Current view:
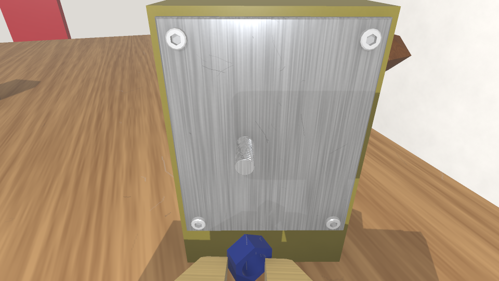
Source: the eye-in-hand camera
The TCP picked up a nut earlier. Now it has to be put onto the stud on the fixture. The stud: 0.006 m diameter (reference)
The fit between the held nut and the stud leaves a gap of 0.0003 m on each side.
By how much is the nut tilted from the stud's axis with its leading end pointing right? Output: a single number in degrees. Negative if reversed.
-29
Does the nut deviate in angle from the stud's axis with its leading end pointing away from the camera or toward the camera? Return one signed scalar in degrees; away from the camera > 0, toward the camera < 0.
5
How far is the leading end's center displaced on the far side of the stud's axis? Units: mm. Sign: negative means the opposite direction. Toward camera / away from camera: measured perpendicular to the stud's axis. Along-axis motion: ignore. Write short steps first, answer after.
Leading end at (244, 250), stud at (244, 167)
Gap along the axis ≈ 21.2 mm
Pushed straight on, it lands at (244, 193)
Its miss has a component of 25.8 px away from the camera
Scale that way ≈ 2.62 px/mm
Offset = 25.8 / 2.62 = 9.8 mm
Answer: 9.8
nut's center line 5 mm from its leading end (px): (254, 264)
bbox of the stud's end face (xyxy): [234, 159, 254, 175]
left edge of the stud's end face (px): (234, 167)
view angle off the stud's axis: 35°
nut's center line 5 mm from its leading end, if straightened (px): (243, 268)
